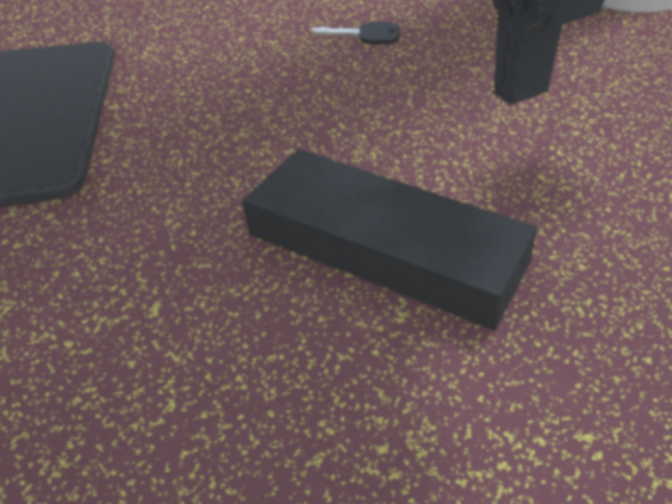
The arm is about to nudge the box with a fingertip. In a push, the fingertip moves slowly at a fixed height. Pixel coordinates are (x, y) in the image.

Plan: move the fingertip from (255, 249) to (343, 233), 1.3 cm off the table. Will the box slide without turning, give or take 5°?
No
